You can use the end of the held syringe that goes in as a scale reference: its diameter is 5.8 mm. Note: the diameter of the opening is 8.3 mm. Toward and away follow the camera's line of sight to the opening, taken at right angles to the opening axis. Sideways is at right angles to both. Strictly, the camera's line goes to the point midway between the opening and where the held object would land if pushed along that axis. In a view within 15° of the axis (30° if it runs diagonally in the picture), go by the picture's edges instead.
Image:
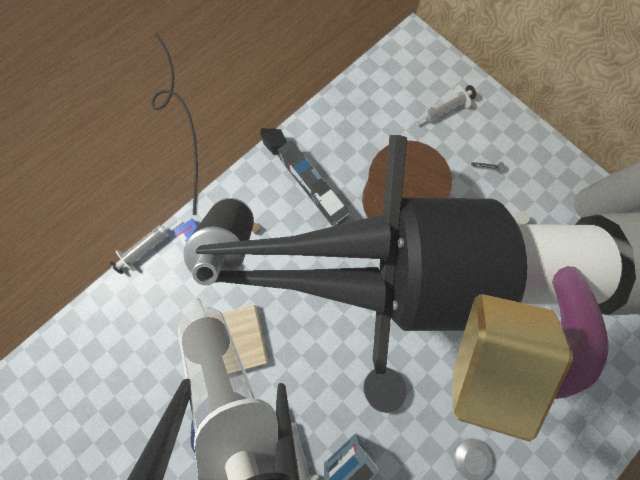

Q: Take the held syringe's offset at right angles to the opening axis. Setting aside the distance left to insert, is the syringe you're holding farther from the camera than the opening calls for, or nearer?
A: Farther

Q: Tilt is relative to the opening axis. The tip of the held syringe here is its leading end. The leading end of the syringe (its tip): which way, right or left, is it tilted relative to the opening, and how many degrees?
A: Left, 18°

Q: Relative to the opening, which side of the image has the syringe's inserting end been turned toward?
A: Left
